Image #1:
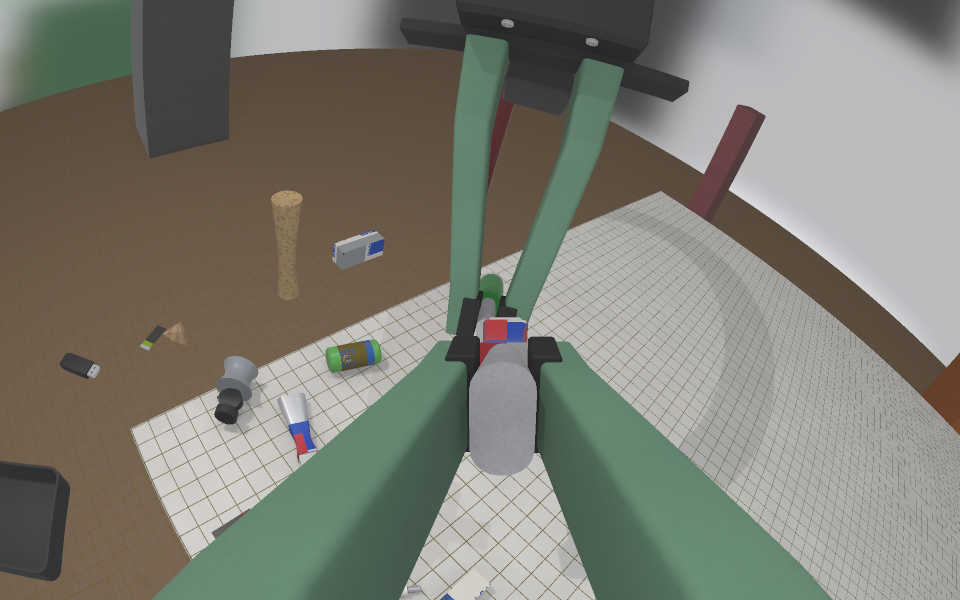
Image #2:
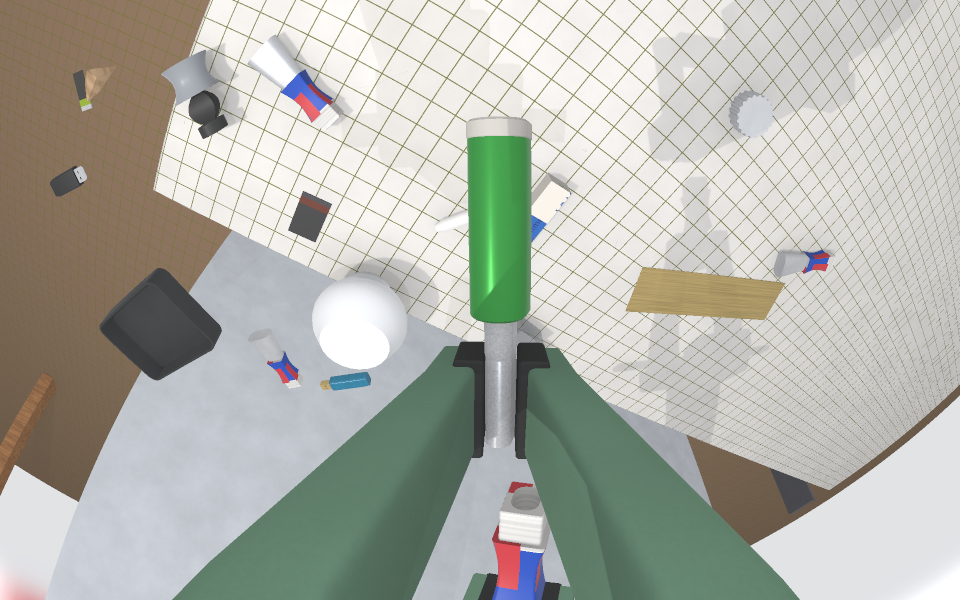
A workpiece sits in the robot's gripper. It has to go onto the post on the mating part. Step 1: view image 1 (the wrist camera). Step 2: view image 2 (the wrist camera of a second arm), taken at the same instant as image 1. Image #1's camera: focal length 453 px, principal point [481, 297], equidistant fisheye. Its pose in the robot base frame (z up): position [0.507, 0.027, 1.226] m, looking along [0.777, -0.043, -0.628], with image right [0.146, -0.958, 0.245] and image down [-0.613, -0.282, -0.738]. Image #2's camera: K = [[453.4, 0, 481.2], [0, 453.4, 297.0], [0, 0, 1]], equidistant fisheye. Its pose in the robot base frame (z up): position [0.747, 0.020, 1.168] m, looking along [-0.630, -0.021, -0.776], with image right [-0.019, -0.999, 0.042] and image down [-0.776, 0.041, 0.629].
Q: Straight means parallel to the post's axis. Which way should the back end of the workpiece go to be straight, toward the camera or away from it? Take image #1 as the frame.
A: Away from the camera, by 5°.
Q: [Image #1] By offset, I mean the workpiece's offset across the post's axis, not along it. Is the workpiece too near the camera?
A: Yes
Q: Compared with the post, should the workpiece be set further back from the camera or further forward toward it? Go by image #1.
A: Further back
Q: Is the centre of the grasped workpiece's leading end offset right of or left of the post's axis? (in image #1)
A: Right
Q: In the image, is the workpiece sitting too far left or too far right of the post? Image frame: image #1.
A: Right
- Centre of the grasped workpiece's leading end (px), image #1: [505, 338]
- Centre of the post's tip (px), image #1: [484, 332]
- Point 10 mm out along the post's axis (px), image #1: [483, 340]
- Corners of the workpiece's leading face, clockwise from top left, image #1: [489, 317], [522, 317], [521, 359], [488, 359]
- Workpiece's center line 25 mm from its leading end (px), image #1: [504, 358]
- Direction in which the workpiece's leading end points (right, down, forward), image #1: [0.06, -0.16, 0.99]
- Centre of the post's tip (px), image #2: [500, 437]
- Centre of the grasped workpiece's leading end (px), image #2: [526, 498]
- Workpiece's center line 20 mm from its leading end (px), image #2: [522, 549]
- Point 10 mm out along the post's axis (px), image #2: [500, 466]
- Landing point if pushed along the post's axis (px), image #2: [528, 447]
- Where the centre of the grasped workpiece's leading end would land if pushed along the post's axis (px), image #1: [505, 324]
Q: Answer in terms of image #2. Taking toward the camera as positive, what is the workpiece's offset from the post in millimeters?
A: 5 mm
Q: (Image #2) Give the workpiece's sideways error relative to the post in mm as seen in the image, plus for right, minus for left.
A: +8 mm
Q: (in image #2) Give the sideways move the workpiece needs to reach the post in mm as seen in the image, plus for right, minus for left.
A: -8 mm
